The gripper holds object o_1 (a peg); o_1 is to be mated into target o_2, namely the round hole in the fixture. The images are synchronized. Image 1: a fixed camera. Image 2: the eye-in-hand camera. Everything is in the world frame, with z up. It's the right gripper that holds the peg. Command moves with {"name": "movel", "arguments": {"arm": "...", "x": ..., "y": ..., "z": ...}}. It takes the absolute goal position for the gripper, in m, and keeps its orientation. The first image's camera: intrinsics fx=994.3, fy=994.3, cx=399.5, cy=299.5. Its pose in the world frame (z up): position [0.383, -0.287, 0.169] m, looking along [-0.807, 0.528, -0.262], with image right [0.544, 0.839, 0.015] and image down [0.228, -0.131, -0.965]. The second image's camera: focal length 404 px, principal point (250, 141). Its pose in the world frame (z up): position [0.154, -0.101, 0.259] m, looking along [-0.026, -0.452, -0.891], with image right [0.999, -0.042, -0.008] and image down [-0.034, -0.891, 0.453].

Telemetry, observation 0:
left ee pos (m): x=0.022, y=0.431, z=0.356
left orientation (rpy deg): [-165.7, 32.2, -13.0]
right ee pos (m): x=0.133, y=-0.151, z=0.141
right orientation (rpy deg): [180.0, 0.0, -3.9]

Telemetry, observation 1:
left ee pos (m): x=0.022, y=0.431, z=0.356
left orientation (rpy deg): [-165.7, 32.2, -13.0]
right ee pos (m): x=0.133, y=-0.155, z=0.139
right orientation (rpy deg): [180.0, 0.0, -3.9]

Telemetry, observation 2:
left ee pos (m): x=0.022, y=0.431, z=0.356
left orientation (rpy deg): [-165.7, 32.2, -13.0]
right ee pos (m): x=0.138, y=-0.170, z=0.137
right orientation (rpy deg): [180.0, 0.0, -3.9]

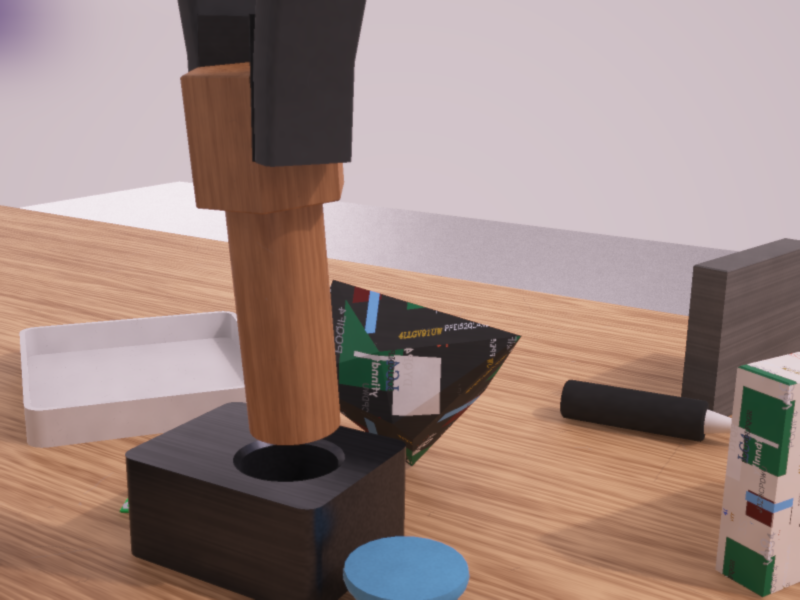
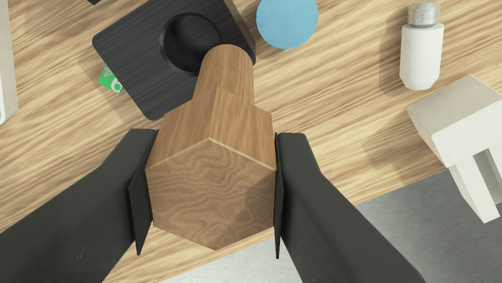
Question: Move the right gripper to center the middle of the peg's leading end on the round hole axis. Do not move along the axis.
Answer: {"name": "movel", "arguments": {"arm": "right", "x": 0.117, "y": -0.162, "z": 0.137}}

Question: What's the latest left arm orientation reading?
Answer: [-165.7, 32.2, -13.0]
